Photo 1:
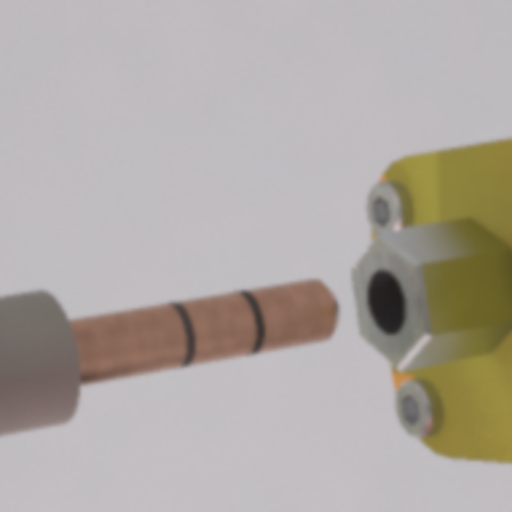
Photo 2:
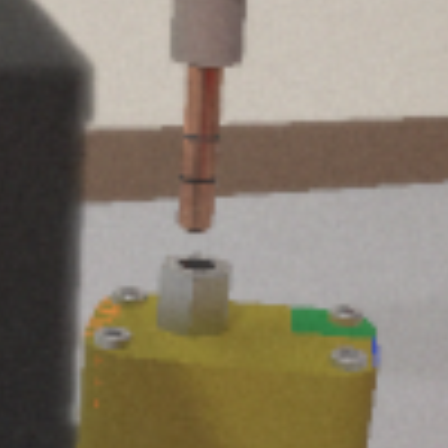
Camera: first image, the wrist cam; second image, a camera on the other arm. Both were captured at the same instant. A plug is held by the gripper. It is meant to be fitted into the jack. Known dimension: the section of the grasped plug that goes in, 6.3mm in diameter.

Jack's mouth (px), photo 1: [386, 302]
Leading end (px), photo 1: [326, 308]
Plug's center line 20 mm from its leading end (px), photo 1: [146, 340]
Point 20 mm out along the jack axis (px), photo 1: [210, 333]
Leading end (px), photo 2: [194, 229]
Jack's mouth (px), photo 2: [196, 264]
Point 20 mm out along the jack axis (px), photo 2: [204, 154]
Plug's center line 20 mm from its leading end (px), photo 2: [202, 117]
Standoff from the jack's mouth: 6 mm
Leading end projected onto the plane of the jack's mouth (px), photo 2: [192, 263]
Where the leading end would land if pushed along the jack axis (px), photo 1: [381, 299]
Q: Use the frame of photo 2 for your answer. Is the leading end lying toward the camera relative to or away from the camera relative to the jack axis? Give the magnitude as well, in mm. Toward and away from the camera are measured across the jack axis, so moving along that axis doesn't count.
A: 0 mm
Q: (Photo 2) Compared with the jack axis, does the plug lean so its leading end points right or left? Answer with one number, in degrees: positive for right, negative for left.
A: 0
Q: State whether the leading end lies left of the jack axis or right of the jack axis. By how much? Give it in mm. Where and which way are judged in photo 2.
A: 1 mm left
